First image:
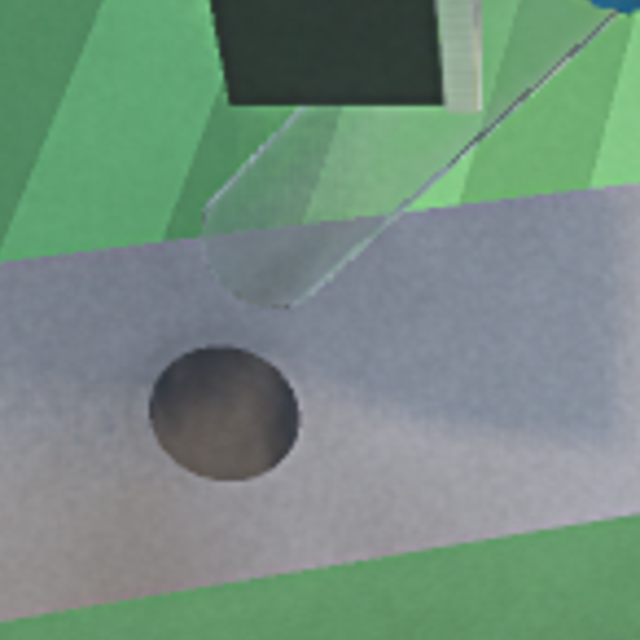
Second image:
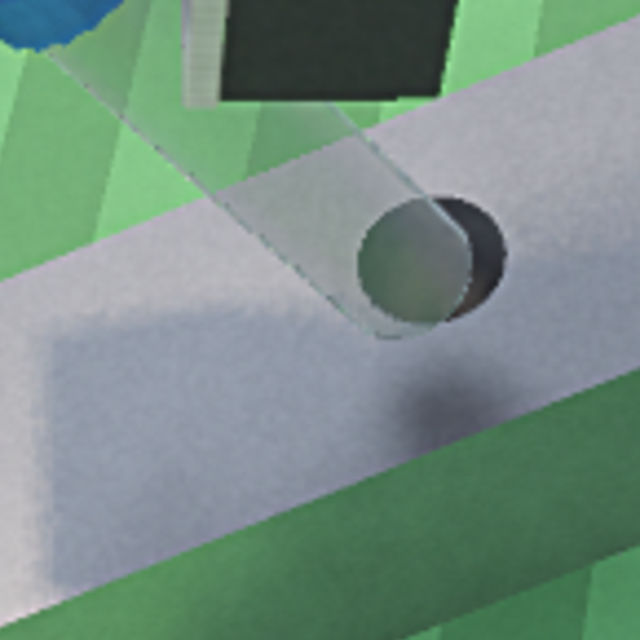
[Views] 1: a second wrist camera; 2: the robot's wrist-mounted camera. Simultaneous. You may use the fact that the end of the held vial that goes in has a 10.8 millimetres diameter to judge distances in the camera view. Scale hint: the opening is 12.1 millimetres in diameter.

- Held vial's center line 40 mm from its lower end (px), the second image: [126, 16]
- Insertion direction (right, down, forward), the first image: [-0.23, 0.51, 0.83]
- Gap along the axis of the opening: 11.0 mm
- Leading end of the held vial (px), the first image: [257, 251]
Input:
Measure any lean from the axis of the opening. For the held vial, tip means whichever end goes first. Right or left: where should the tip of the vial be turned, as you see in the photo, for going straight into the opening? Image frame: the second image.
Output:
left
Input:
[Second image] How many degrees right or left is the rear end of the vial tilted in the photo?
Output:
18° left.
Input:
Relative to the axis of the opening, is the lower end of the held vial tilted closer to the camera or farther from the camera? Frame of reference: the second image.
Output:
Closer
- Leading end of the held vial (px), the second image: [412, 280]
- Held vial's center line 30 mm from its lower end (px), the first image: [458, 57]
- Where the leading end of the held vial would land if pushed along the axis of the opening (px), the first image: [236, 321]
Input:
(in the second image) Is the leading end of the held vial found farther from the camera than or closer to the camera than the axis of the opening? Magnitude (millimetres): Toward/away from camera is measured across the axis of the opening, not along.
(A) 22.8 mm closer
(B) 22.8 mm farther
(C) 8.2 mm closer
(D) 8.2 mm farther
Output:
C
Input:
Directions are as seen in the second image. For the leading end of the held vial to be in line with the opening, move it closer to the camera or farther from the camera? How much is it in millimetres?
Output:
Farther, 8.2 mm
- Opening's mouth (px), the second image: [431, 259]
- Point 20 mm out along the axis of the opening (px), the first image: [264, 285]
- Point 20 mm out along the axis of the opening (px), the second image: [390, 122]
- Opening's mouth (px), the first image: [225, 413]
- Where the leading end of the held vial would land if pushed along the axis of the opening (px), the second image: [434, 350]
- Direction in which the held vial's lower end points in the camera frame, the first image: [-0.53, 0.44, 0.73]
